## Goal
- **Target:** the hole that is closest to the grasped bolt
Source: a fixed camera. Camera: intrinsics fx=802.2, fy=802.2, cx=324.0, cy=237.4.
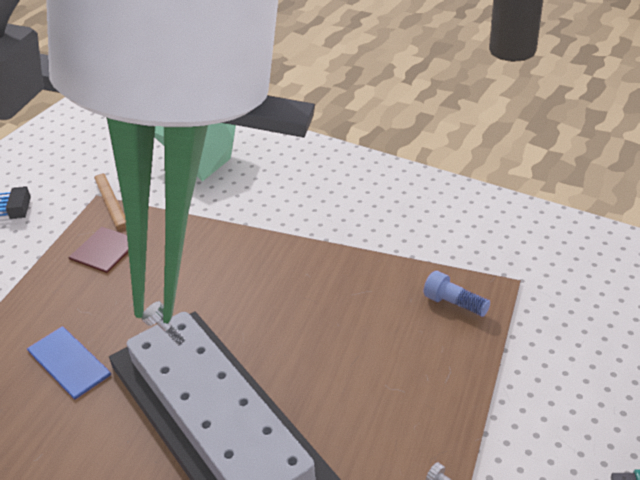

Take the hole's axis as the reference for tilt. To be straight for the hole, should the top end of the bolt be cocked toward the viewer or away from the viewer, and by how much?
Toward the viewer, 21°

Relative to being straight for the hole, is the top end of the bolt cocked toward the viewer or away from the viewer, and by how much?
Away from the viewer, 21°

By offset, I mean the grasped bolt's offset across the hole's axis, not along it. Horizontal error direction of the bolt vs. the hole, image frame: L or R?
L

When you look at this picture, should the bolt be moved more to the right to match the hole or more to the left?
right

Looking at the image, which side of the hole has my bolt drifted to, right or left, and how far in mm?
Left, 1.9 mm

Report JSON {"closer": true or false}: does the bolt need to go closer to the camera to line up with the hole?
{"closer": false}

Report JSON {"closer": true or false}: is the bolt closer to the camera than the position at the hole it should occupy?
{"closer": true}

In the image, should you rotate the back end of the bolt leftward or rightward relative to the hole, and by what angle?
Rightward, 27°

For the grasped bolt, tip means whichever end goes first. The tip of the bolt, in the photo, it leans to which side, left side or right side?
right
